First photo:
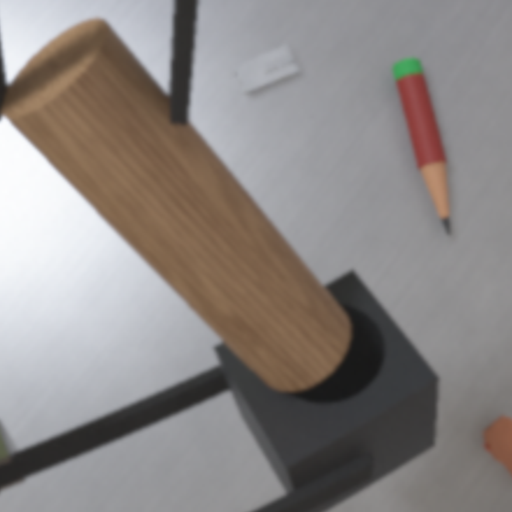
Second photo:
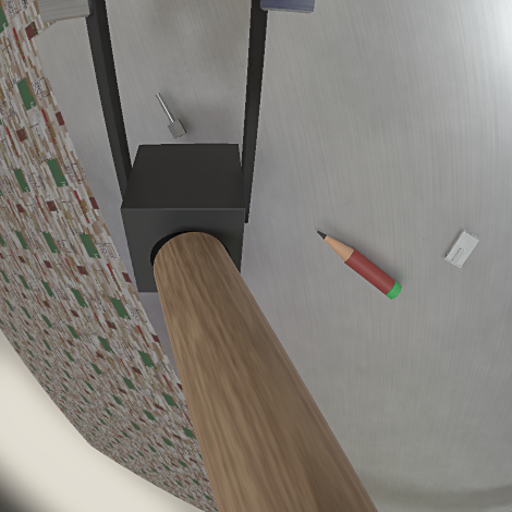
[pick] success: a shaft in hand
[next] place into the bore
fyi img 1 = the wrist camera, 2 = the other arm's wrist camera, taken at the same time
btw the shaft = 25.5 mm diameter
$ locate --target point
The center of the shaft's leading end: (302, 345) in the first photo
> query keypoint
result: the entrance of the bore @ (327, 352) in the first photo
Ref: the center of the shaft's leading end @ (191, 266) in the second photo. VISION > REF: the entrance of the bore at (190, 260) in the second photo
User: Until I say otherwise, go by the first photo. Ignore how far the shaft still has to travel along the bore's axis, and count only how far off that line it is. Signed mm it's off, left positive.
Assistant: 6 mm
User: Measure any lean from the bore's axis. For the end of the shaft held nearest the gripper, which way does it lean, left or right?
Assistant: left
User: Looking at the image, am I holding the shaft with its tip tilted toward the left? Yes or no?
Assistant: No
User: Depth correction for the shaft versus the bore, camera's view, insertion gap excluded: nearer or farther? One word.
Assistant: farther
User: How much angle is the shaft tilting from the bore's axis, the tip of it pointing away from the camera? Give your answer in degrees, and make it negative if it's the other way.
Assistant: -9
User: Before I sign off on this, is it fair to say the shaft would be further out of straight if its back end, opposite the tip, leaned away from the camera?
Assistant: Yes
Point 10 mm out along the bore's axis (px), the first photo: (323, 331)
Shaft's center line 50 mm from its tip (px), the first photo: (188, 217)
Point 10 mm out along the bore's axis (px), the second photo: (189, 282)
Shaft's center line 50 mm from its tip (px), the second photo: (236, 375)
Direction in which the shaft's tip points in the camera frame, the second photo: [-0.25, -0.47, 0.84]
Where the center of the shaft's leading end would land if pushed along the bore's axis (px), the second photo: (192, 249)
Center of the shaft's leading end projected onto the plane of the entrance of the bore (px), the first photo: (306, 361)
